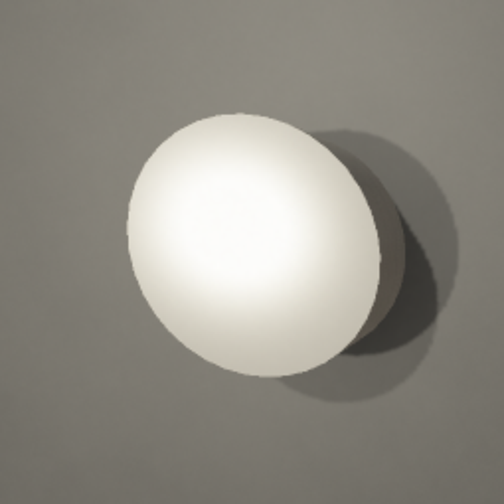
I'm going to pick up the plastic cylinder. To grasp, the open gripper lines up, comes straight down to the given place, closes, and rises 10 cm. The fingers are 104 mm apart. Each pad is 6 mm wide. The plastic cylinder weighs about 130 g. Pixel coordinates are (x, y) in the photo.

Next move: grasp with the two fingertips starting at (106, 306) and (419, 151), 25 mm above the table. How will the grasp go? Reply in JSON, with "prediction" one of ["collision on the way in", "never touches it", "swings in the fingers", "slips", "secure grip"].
{"prediction": "secure grip"}
